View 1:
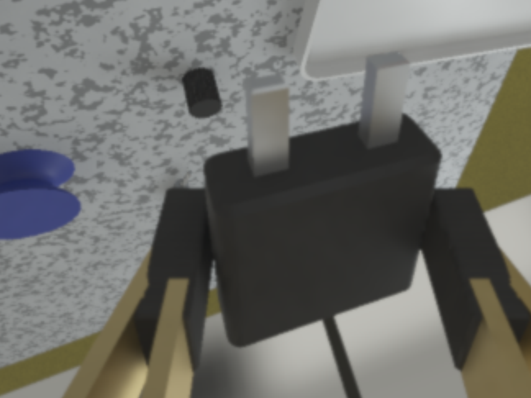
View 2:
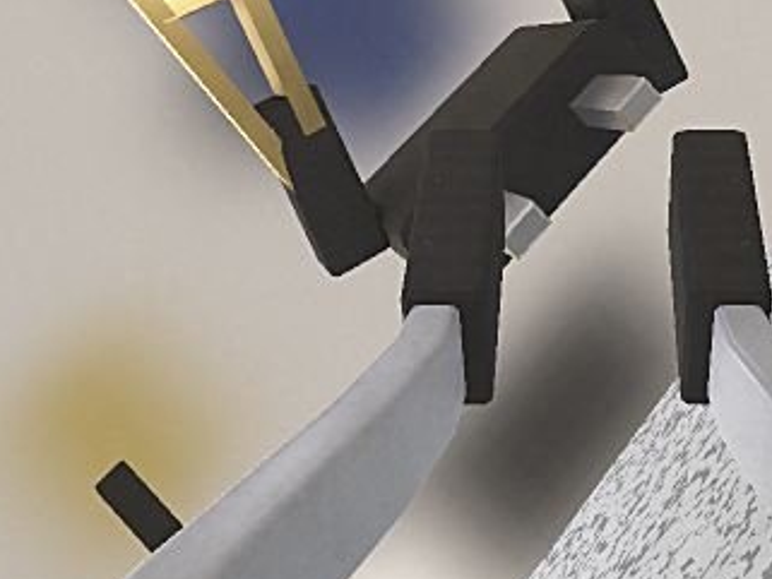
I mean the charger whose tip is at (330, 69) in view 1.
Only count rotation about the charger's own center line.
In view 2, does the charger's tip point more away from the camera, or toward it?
Toward

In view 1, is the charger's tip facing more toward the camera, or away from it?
Toward

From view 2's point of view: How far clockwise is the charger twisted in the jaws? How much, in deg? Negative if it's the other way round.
-18
